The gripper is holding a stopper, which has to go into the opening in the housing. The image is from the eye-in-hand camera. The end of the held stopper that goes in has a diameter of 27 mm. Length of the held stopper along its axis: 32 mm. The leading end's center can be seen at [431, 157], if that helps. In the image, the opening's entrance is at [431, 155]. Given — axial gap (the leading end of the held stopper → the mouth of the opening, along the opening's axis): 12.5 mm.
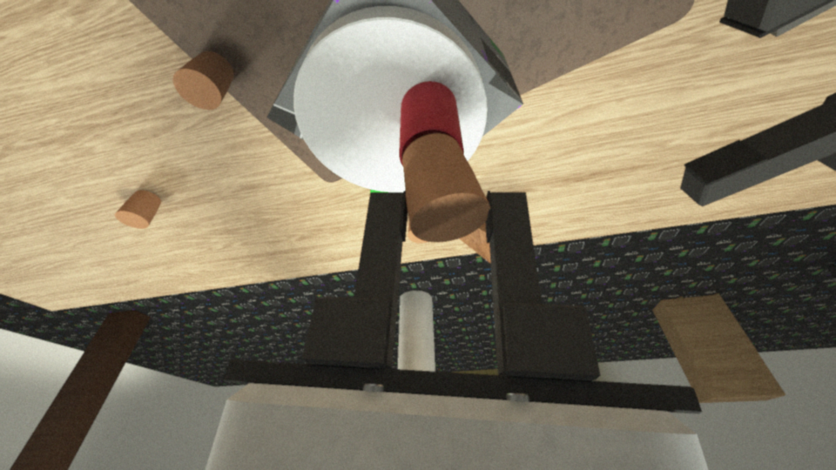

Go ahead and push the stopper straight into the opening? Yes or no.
No. Swing the stopper's tail end 10° left and 5° towards the camera, pivoting on its leading end. Move the stopper 9.0 mm away from the camera. Then guide it straight in.
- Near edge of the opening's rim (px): [429, 129]
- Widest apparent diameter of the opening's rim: 60 px
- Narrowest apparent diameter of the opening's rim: 48 px
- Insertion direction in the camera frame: [0.00, -0.79, 0.61]
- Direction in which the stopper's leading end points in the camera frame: [-0.18, -0.82, 0.55]
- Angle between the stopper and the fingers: 15°
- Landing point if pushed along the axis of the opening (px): [430, 139]
